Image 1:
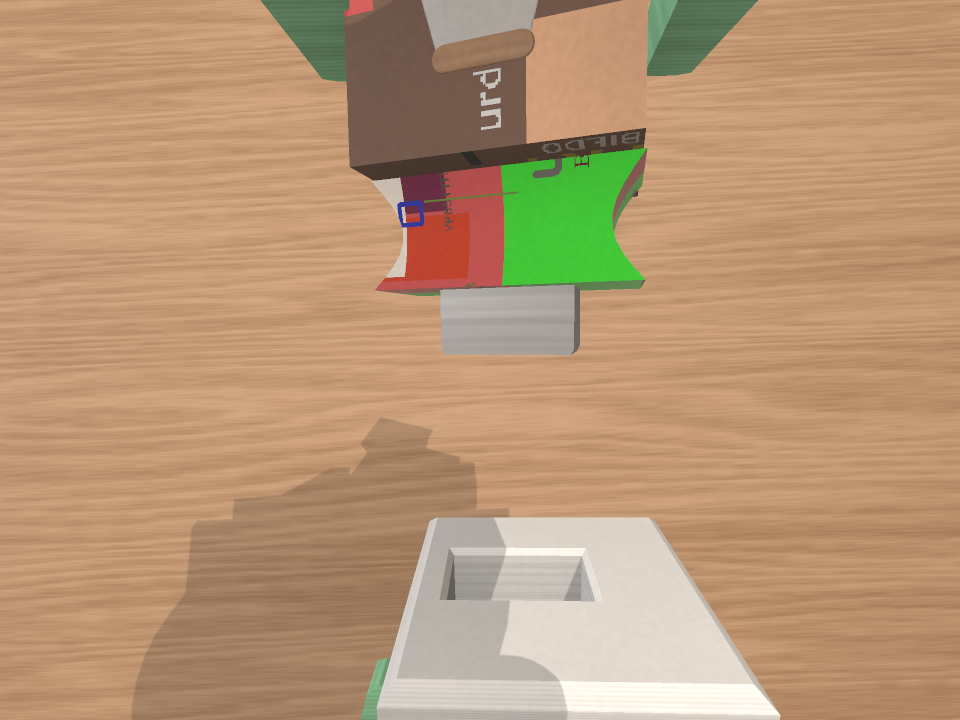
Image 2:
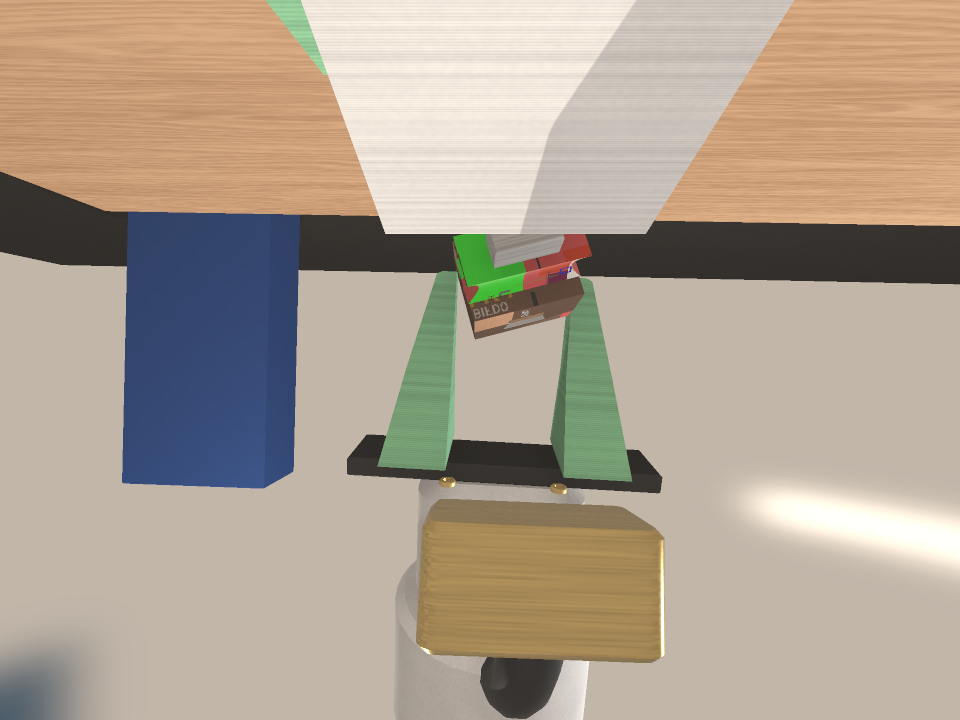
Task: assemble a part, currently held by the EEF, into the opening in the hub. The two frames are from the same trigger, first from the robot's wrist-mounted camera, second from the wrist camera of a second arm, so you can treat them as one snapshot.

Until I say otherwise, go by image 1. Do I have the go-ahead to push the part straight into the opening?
No. Tilt the part's rear end 5 degrees toward the camera, pivoting on its tip. Roll it 15 degrees counterclockwise, as seen from its rear end. Shift the part 1.7 mm toward the camera. Then guide it straight in.

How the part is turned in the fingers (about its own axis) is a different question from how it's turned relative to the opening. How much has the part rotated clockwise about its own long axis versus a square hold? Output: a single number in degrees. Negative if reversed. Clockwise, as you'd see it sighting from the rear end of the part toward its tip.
18
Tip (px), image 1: (512, 352)
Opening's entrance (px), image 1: (518, 571)
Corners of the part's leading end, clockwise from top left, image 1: (445, 354), (463, 351), (576, 351), (570, 355)
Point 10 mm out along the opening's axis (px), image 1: (518, 503)
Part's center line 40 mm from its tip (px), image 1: (509, 23)
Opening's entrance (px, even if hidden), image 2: (539, 137)
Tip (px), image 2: (525, 230)
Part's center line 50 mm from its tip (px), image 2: (510, 301)
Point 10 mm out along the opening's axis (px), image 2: (533, 178)
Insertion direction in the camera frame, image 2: [0.00, -0.28, -0.96]
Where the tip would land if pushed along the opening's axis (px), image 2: (543, 129)
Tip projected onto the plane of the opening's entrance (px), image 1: (513, 564)

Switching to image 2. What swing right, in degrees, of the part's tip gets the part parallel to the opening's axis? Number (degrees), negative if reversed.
-1

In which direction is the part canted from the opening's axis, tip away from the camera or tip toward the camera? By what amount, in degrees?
Toward, 5 degrees
